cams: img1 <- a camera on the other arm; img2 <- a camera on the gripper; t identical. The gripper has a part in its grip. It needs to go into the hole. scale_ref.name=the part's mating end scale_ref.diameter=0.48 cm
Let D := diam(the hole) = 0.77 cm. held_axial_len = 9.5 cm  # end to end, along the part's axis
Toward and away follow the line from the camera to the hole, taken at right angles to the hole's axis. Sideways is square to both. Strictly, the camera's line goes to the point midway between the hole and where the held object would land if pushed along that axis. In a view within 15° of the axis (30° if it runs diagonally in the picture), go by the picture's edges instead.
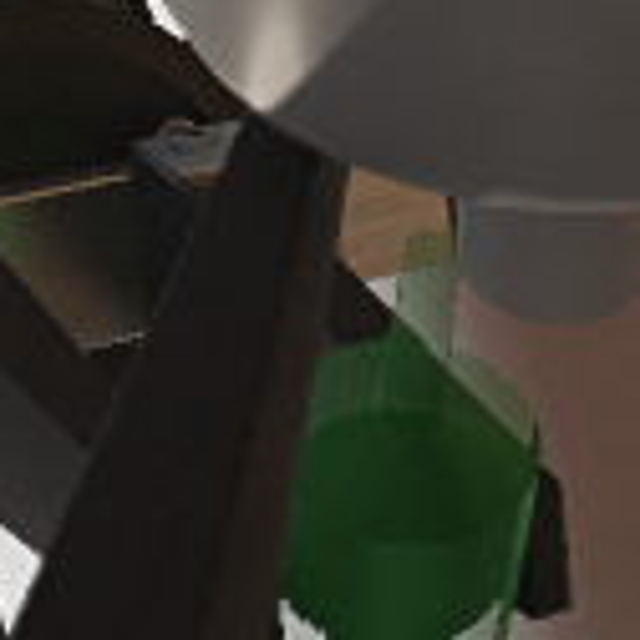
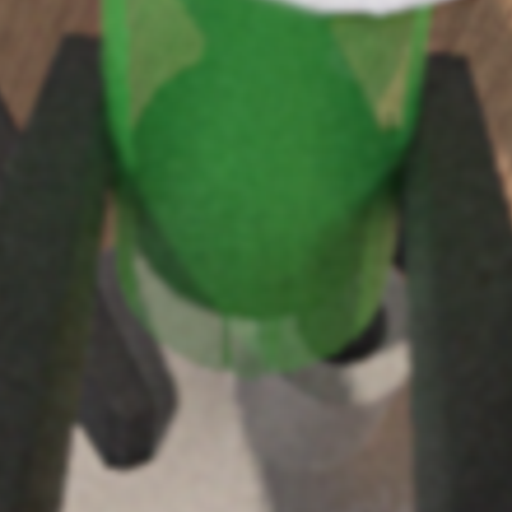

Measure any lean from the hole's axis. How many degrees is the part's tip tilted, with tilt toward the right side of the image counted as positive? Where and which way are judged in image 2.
9°

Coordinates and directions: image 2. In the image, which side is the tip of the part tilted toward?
Right

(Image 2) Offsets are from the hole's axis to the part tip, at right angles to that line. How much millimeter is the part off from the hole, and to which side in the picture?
5.4 mm to the left

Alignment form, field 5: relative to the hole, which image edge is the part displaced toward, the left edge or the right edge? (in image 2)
Left edge

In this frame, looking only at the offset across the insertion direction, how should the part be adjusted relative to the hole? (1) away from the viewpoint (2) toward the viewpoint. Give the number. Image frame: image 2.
1
